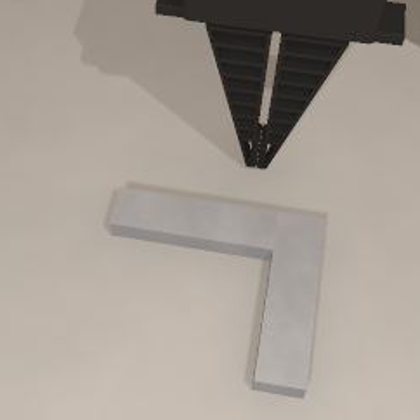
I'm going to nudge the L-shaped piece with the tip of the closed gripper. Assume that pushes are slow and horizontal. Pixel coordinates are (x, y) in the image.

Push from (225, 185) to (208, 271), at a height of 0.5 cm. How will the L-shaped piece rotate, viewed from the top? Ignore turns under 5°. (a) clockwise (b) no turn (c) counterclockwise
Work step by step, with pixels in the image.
In the image, it goes mostly down.
The center of mass is at (244, 263).
The push's line passes left of the center of mass.
Pushing down, left of the center of mass, turns it counterclockwise.
Answer: c
